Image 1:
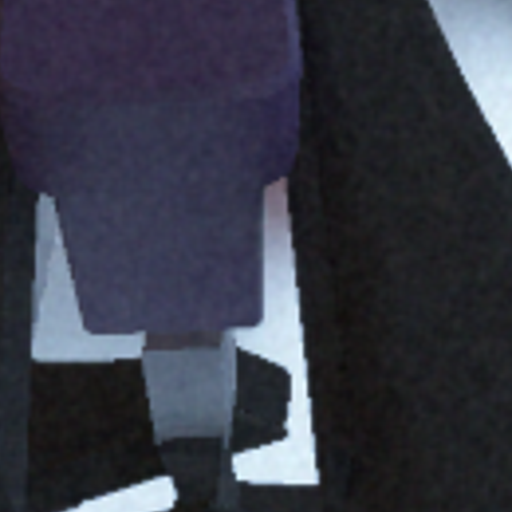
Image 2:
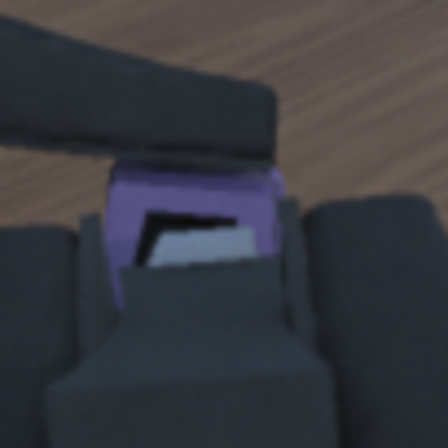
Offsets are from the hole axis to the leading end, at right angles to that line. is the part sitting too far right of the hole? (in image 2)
yes
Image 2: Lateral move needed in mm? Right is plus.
-2 mm
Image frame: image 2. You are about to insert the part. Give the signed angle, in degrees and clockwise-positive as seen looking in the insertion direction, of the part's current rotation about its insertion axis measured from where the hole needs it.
-10°
